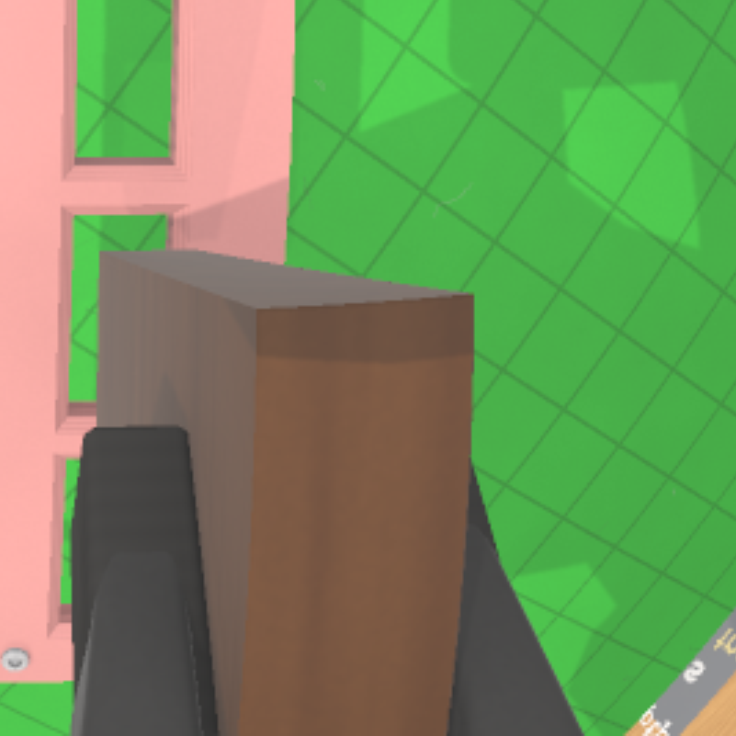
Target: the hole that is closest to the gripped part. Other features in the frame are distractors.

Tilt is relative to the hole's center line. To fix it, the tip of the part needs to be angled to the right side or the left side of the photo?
It needs to be angled to the right side.

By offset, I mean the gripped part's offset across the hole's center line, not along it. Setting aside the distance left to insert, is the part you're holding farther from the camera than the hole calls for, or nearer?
Farther

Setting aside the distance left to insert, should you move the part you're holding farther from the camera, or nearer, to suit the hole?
Nearer

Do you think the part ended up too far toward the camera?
No

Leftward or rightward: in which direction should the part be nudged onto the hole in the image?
Leftward

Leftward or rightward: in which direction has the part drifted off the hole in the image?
Rightward

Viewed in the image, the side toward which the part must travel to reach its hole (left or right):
Left

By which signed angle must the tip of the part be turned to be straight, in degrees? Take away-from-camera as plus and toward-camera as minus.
-14°

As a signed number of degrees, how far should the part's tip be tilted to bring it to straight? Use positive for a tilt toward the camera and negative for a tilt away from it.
+14°

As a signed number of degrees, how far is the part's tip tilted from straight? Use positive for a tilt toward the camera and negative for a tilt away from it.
-14°
